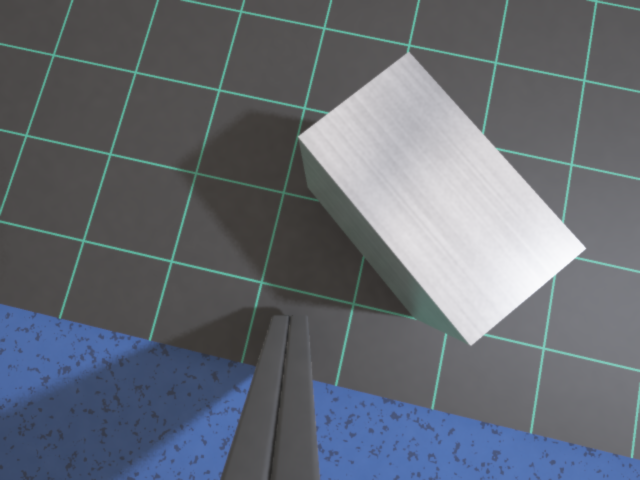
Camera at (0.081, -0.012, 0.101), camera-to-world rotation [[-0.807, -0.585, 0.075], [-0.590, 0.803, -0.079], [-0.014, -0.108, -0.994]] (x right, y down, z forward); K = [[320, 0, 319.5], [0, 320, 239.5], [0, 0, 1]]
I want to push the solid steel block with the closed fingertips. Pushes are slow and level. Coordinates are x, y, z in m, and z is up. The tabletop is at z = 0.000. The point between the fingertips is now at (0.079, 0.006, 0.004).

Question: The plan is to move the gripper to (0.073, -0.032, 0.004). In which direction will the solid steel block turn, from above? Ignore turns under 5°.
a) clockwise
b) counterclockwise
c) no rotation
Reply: c

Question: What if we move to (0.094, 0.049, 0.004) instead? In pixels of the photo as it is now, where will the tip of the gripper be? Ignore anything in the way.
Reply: (161, 418)

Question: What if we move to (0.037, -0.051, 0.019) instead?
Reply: (553, 249)
